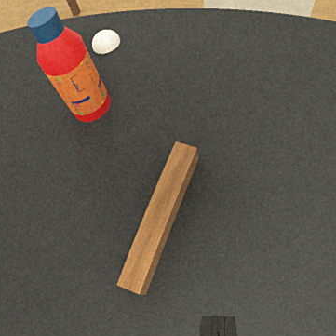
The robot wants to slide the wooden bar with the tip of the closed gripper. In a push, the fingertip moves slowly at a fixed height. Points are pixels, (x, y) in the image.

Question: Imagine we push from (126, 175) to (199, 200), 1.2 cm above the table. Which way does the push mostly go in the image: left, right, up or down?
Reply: right

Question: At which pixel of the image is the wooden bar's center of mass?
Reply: (160, 217)

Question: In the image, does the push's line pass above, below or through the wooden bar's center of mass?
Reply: Above it

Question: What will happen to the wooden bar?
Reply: It slides, and turns clockwise by about 35° (seen from above).
